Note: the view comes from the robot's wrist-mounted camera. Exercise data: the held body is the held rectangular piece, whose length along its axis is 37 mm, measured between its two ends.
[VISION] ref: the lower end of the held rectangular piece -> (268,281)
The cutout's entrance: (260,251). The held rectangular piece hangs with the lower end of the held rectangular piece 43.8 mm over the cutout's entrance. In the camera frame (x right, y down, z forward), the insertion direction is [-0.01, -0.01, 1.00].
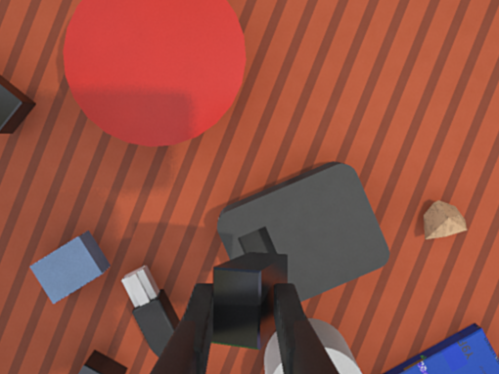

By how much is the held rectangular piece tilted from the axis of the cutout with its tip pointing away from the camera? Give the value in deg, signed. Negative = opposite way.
13
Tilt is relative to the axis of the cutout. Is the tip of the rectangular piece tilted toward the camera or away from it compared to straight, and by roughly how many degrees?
Away from the camera, 13°
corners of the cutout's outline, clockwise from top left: (237,238), (265,226), (282,265), (254,277)
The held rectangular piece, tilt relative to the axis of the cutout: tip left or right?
right
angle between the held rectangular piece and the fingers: 19°
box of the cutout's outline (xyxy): [237, 226, 282, 277]
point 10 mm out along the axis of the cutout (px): (261,258)
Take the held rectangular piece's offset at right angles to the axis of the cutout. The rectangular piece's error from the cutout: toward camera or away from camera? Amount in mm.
Toward camera, 2.3 mm.
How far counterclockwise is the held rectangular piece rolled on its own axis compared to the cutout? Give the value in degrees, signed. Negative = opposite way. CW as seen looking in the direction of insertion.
-23
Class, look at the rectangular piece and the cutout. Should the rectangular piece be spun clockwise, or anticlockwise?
anticlockwise
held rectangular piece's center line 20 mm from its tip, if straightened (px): (273,305)
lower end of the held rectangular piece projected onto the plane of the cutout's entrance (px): (262,246)
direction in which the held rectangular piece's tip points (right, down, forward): [0.30, 0.15, 0.94]
